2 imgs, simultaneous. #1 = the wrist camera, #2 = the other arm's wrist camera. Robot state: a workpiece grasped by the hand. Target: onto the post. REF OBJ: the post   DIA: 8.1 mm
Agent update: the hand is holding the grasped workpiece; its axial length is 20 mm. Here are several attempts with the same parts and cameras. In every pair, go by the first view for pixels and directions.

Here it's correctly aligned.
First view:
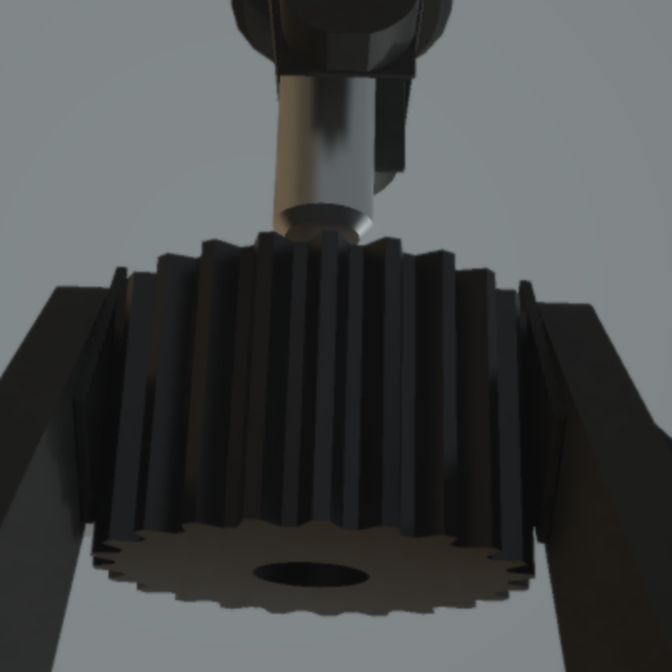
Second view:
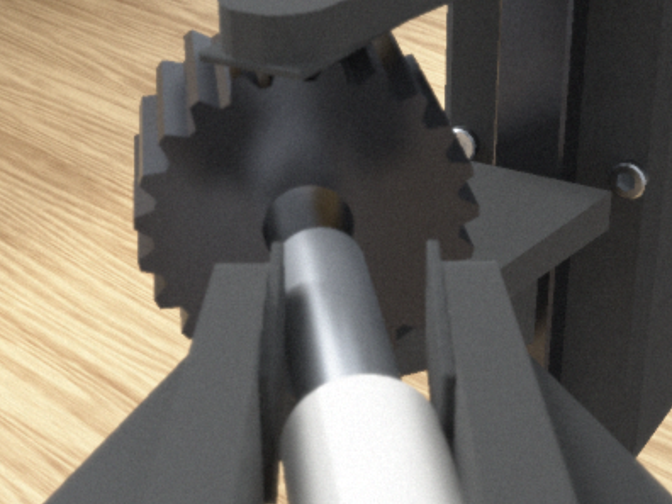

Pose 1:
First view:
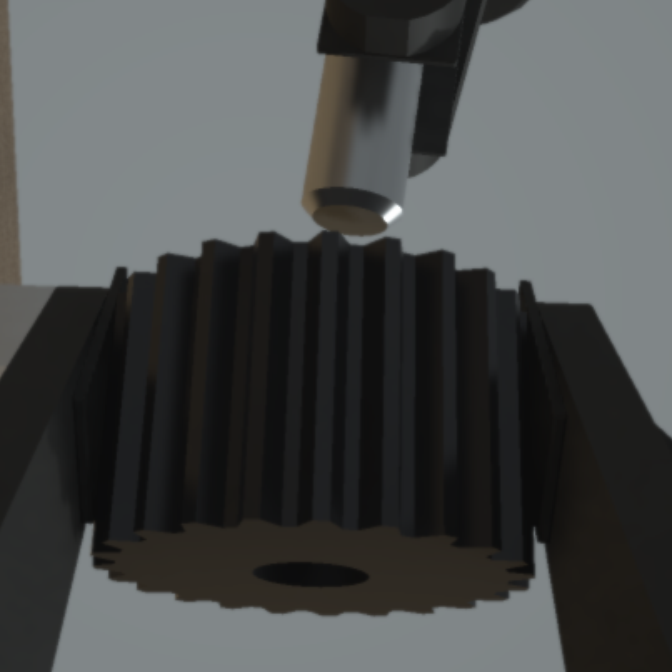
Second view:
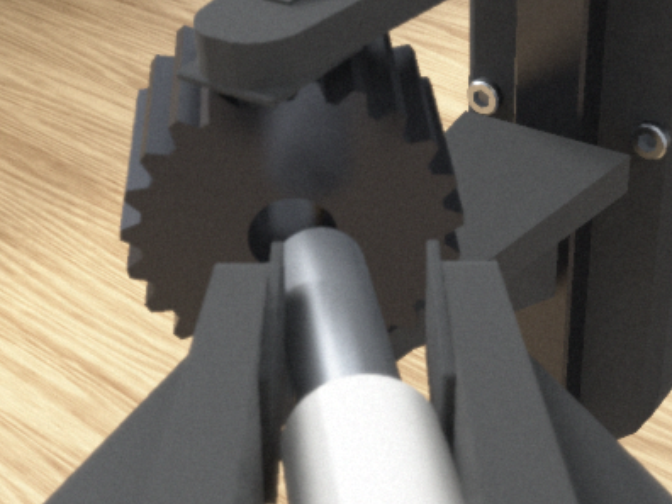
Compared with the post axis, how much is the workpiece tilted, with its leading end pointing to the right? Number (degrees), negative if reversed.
-6
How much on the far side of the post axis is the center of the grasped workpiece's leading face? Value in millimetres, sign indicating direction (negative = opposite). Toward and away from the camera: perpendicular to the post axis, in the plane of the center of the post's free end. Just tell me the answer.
1.5
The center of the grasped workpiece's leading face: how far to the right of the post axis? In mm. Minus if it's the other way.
-1.2
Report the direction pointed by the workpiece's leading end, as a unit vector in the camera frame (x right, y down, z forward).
[0.05, -0.92, 0.40]
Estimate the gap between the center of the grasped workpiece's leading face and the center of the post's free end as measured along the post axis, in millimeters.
8.2 mm

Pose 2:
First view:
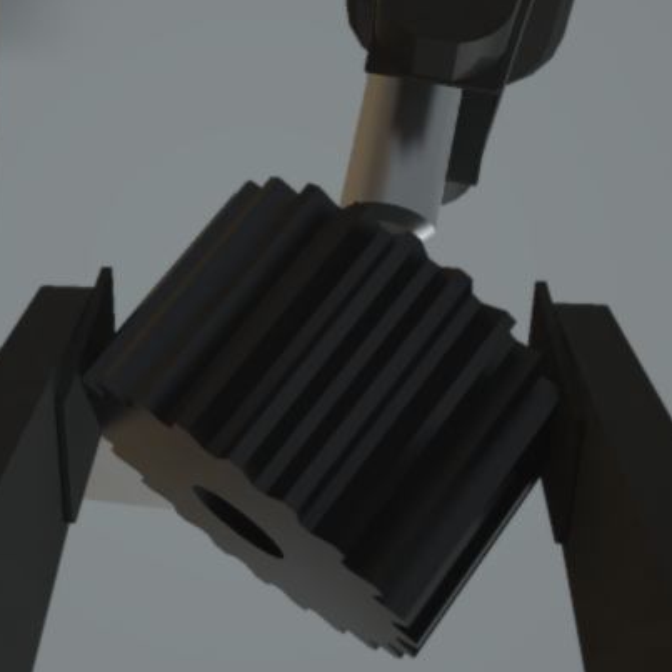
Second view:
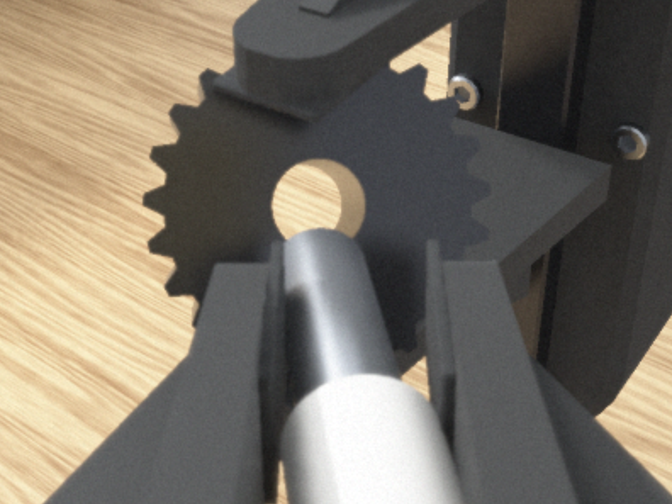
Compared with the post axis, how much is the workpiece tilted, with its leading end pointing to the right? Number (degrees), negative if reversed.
25
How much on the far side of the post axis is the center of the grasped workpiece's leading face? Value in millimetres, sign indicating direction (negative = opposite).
-1.1
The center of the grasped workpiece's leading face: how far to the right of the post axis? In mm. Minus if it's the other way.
2.0
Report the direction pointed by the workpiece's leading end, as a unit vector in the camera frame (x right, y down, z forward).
[0.60, -0.74, 0.30]
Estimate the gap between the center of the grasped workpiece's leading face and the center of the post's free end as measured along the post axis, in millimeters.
7.5 mm

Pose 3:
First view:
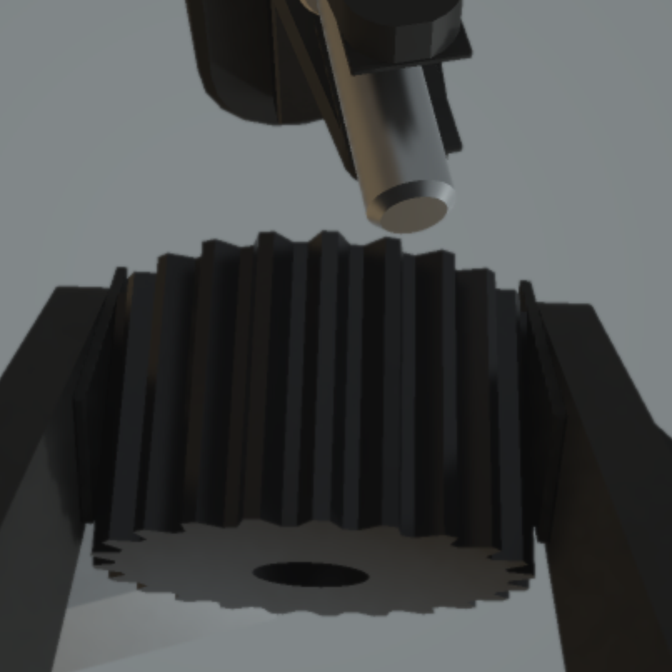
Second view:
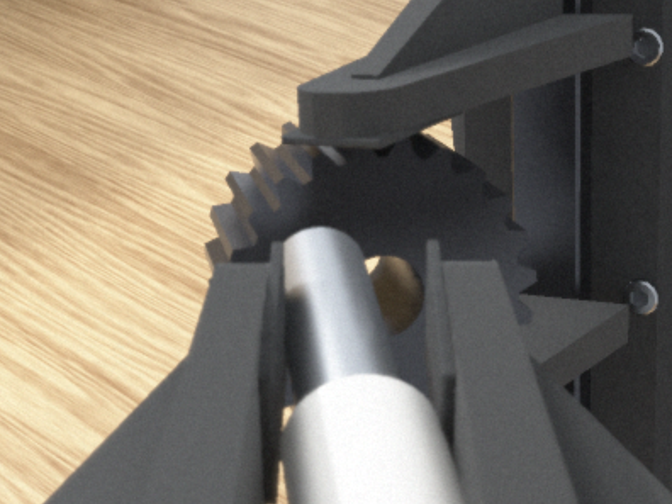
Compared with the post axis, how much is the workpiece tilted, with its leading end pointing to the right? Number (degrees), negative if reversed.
13
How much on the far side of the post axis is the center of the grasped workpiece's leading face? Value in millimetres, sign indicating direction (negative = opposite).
-9.3
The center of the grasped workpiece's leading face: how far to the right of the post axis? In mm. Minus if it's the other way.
-9.5
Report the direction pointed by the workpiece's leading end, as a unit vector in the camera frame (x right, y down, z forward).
[0.05, -0.92, 0.40]
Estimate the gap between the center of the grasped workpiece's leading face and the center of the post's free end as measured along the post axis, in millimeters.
12.6 mm

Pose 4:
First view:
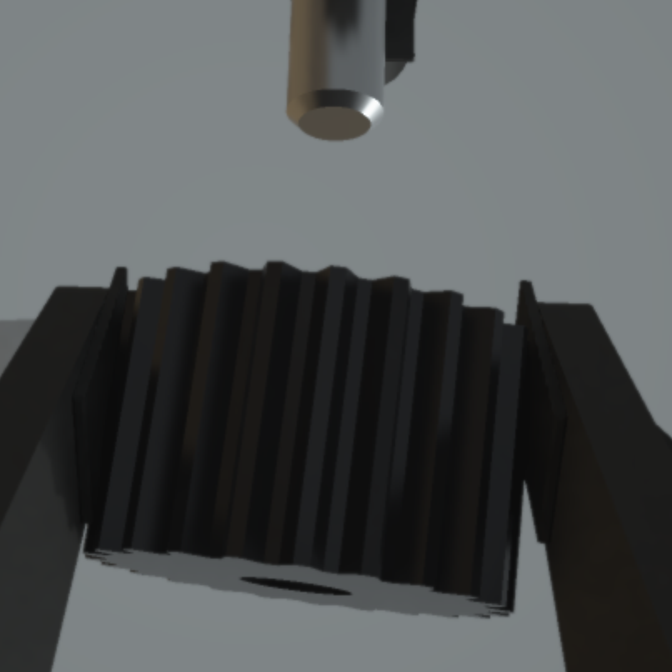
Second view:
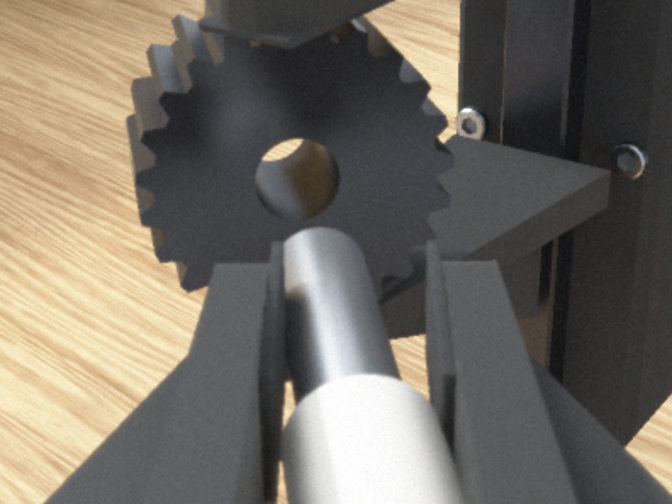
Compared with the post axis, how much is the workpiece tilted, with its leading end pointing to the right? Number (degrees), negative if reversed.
5
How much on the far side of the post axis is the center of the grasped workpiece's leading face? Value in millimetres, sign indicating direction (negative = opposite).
-0.1
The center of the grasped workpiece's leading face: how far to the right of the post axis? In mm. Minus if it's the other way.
0.0
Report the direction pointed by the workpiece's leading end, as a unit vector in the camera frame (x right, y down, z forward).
[0.14, -0.95, 0.28]
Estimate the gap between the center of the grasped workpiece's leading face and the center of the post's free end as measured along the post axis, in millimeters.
18.0 mm
